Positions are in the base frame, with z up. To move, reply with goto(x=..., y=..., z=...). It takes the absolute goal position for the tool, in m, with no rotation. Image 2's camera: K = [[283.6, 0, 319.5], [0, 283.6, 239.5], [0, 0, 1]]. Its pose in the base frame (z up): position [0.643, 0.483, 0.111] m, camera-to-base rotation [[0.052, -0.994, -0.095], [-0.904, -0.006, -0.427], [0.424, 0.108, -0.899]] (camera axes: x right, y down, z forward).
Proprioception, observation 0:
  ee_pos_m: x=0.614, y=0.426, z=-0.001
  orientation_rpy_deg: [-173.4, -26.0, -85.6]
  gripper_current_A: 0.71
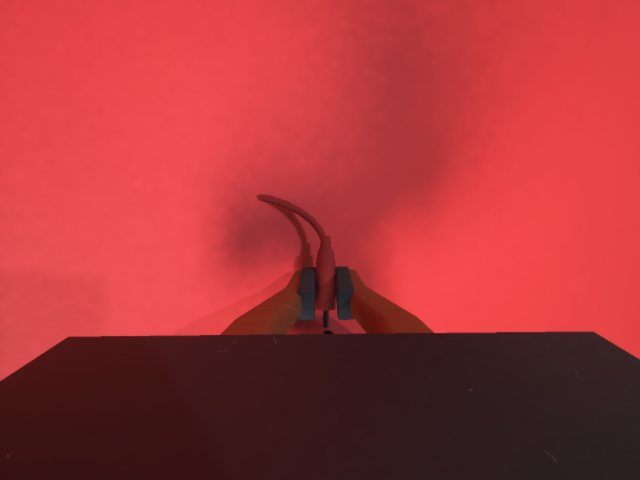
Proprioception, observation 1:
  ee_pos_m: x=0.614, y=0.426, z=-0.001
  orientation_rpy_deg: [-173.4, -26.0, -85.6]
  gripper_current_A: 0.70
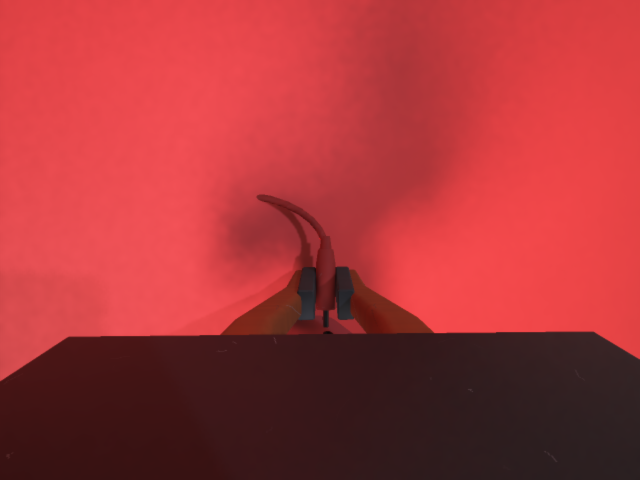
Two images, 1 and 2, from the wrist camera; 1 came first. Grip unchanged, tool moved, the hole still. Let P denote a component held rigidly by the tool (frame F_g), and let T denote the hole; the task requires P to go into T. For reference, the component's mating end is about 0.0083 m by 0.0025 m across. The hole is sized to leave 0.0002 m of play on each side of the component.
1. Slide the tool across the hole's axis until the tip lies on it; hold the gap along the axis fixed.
goto(x=0.614, y=0.425, z=0.001)
